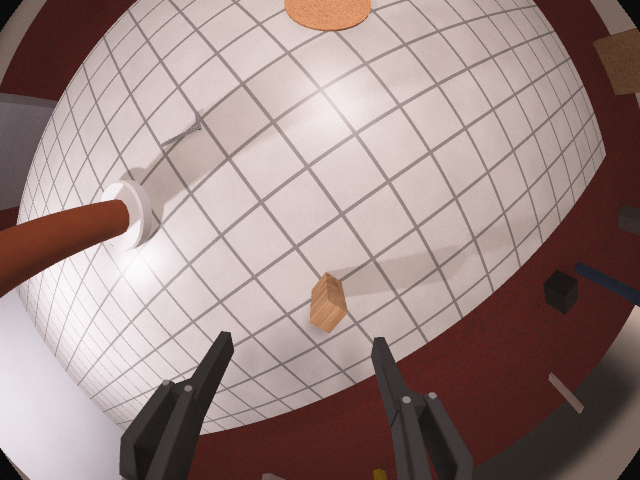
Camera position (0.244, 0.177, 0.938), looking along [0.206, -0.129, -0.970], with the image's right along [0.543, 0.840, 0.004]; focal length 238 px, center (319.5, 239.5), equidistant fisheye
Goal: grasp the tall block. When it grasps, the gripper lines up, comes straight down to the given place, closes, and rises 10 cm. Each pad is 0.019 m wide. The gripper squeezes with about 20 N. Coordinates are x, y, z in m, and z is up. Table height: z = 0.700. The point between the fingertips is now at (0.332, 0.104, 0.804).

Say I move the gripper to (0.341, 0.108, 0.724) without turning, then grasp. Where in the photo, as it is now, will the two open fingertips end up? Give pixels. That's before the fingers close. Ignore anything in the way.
(264, 298) and (364, 301)

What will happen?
It's held firmly, and lifts cleanly.

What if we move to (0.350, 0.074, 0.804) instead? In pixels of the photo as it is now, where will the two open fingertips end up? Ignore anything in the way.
(221, 368) and (347, 377)

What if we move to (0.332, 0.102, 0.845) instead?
(211, 381) and (380, 390)

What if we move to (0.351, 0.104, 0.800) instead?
(249, 355) and (381, 358)

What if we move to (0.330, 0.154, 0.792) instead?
(285, 303) and (424, 302)

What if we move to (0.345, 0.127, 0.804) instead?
(265, 342) and (406, 342)

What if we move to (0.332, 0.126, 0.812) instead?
(250, 338) and (401, 339)

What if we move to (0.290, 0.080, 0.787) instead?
(186, 300) and (312, 310)

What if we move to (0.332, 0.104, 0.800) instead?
(234, 339) and (371, 344)
